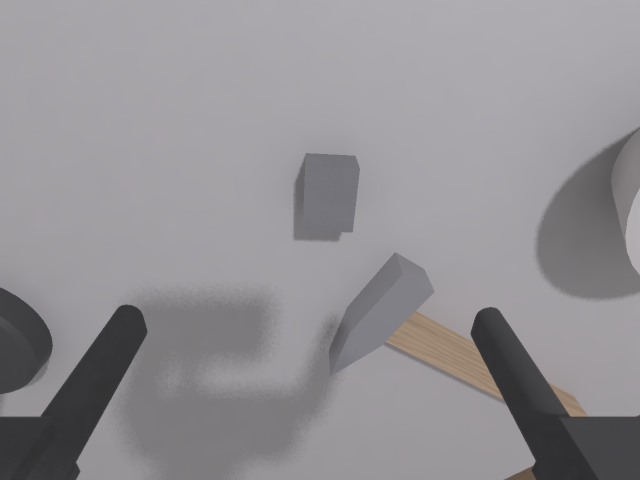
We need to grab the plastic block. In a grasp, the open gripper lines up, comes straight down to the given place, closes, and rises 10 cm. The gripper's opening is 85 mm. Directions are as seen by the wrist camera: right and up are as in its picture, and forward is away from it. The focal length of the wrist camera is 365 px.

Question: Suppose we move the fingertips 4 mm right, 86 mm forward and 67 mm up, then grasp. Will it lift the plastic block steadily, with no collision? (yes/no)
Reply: no
